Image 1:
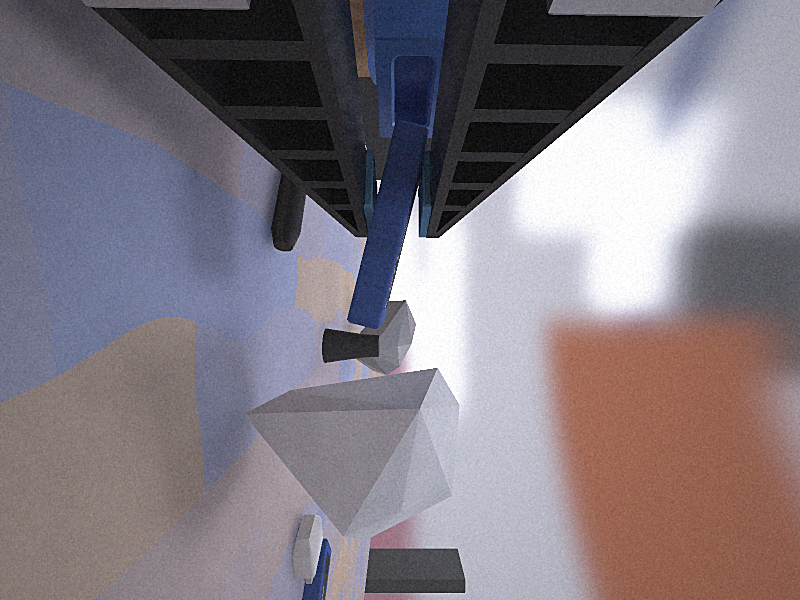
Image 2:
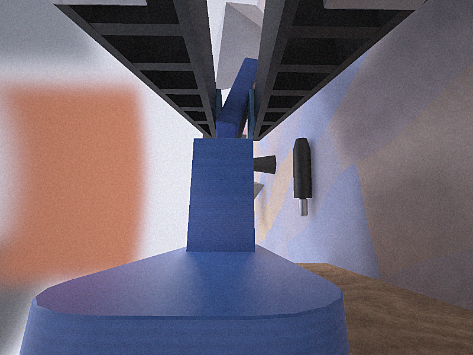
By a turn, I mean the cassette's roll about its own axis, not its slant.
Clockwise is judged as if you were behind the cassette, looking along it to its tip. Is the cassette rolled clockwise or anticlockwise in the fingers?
anticlockwise

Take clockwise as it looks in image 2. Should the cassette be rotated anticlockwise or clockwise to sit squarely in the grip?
anticlockwise

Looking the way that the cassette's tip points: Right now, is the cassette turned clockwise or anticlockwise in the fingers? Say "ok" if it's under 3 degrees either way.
ok

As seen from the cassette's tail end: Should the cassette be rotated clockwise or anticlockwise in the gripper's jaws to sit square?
clockwise
